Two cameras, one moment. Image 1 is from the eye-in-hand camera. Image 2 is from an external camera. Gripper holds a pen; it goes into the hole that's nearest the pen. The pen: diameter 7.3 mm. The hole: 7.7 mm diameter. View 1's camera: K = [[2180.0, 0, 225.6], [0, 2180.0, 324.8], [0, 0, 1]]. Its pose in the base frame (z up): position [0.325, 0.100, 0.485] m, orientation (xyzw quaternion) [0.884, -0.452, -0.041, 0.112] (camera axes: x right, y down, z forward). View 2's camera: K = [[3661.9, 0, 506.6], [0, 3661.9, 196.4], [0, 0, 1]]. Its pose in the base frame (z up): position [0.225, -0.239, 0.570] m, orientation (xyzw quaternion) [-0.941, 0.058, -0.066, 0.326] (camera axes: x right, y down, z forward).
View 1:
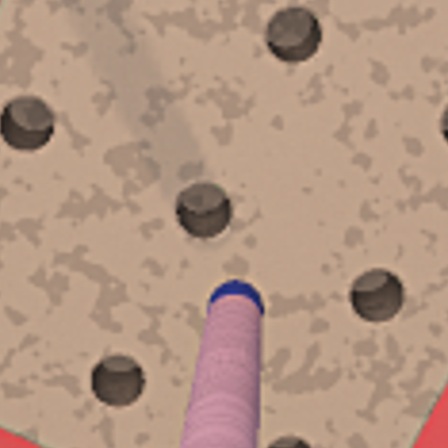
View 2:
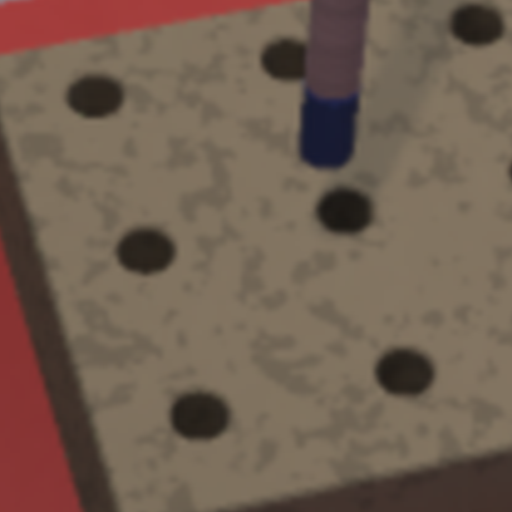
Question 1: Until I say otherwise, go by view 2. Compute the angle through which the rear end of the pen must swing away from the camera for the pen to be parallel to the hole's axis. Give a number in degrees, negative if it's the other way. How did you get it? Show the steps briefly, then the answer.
If it were straight, the pen would be seen about 39° from end-on
It's seen about 45° from end-on
Its rear end leans 45 - 39 = 6° farther from the camera, so its leading end points closer to the camera
Answer: -6
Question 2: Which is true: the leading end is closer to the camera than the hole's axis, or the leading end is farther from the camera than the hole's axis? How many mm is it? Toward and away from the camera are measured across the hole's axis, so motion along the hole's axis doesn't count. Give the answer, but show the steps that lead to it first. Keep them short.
Leading end at (325,155), hole at (344,209)
Gap along the axis ≈ 21.8 mm
Pushed straight in, it lands at (317,259)
Its miss has a component of 51.3 px closer to the camera
Scale that way ≈ 5.89 px/mm
Offset = 51.3 / 5.89 = 8.7 mm
Answer: Closer, 8.7 mm
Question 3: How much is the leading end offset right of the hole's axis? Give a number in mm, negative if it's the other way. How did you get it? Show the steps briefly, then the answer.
Leading end at (325,155), hole at (344,209)
Gap along the axis ≈ 21.8 mm
Pushed straight in, it lands at (317,259)
Its miss has a component of 23.4 px left
Scale that way ≈ 7.48 px/mm
Offset = 23.4 / 7.48 = 3.1 mm
Answer: -3.1
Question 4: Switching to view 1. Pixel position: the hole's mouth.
(204,212)
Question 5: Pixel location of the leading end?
(236,306)
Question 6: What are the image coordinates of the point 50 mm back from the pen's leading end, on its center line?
(227,375)
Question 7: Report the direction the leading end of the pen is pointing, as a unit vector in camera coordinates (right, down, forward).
[0.02, -0.16, 0.99]
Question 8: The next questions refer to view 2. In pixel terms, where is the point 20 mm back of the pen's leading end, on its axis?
(336,43)
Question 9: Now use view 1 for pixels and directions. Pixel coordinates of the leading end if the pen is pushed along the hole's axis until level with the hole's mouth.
(230,271)
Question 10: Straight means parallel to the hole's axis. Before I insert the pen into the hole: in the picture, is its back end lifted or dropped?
Lifted
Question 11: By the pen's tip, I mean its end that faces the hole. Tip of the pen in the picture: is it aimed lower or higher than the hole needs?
lower
